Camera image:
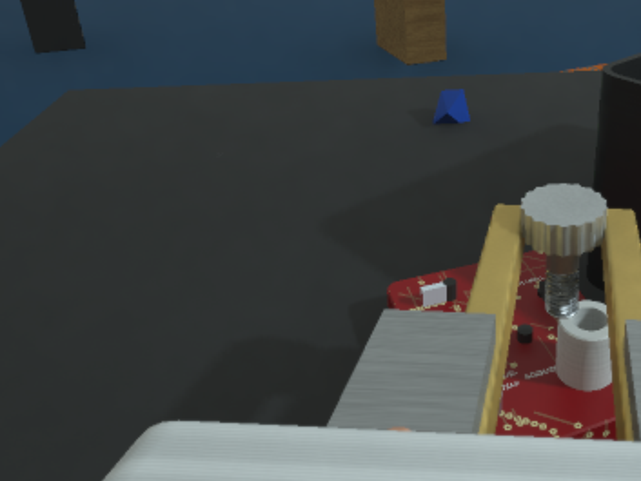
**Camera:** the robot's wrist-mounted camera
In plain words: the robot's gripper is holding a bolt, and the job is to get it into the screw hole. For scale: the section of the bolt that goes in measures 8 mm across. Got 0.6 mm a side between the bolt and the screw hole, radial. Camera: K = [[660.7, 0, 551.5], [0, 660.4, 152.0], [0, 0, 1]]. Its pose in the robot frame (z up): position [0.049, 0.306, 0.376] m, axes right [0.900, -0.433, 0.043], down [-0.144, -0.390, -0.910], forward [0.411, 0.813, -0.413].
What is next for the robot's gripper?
Shift the bolt 6.9 mm right and 5.4 mm away from the camera. Then slide it straight in.
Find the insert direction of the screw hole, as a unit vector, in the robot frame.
[0.00, 0.00, -1.00]
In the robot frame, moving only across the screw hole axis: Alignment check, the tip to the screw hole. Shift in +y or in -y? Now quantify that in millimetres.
1.2 mm +y
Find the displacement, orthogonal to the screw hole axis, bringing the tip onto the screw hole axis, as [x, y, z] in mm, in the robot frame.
[8.7, 1.2, 0.0]
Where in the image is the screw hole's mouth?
[589, 318]
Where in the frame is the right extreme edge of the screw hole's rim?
[607, 320]
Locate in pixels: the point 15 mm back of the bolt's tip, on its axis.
[562, 256]
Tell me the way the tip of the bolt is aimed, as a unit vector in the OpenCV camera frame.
[-0.01, 0.90, 0.43]
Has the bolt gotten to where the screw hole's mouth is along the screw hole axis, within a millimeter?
No
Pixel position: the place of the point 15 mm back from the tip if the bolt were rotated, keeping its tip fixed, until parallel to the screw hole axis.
[564, 255]
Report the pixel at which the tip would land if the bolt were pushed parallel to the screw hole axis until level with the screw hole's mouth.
[560, 330]
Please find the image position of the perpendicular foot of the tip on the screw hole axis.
[591, 297]
